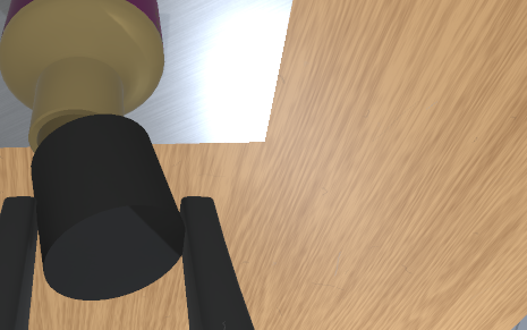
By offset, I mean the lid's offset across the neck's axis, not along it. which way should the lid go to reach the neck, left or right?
left

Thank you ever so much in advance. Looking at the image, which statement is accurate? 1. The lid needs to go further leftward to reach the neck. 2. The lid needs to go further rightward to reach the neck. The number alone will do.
1

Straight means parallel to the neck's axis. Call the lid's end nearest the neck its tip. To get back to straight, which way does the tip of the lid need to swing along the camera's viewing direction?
Toward the camera

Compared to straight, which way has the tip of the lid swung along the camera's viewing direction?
Away from the camera

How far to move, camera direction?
3.6 mm away from the camera.

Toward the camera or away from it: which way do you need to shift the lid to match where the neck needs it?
Away

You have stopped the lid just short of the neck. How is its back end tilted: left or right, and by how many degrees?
Right, 13°
